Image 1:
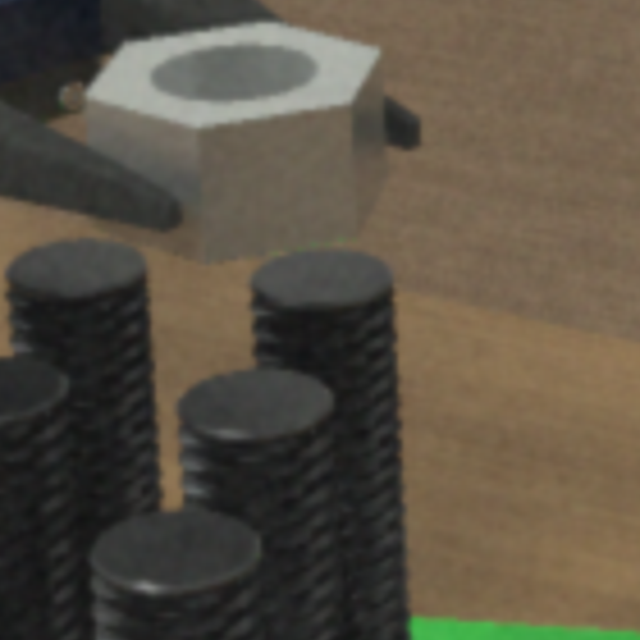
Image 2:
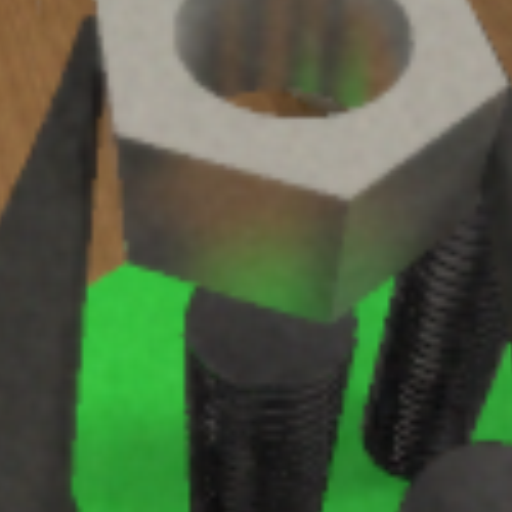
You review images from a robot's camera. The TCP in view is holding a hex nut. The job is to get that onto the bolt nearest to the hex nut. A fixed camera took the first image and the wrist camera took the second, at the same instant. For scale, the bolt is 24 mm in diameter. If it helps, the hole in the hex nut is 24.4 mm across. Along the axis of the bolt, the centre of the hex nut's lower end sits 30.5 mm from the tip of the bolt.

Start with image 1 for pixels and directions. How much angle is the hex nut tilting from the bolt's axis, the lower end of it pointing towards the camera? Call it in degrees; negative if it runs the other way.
0
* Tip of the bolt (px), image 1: (254, 399)
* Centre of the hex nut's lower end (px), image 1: (242, 205)
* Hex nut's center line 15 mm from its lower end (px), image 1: (236, 108)
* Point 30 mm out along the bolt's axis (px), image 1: (243, 208)
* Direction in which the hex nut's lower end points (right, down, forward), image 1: [0.06, 0.96, 0.27]
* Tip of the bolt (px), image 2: (271, 315)
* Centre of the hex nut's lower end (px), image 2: (283, 164)
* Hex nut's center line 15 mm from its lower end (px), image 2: (290, 69)
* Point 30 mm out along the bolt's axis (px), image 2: (283, 167)
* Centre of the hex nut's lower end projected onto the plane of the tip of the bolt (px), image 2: (271, 315)
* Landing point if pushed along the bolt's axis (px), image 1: (254, 399)
